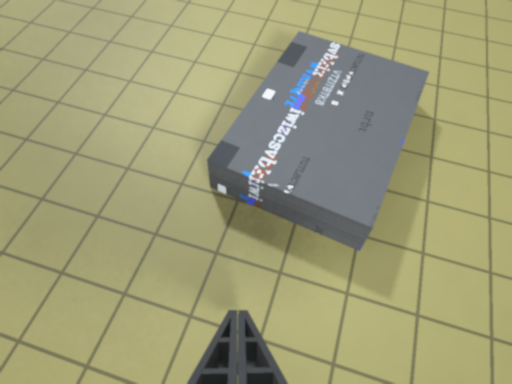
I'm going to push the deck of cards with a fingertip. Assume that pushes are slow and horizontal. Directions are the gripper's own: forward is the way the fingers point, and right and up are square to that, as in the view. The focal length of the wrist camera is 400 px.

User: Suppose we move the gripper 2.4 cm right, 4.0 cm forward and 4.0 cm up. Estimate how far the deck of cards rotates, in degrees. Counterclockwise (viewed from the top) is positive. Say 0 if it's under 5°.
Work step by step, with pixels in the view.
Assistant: The push goes from (237, 319) to (298, 178).
In the view, it goes mostly up.
The center of mass is at (325, 126).
The push's line passes through the center of mass.
Pushing up, through the center of mass, slides it with almost no turn.
Answer: 0
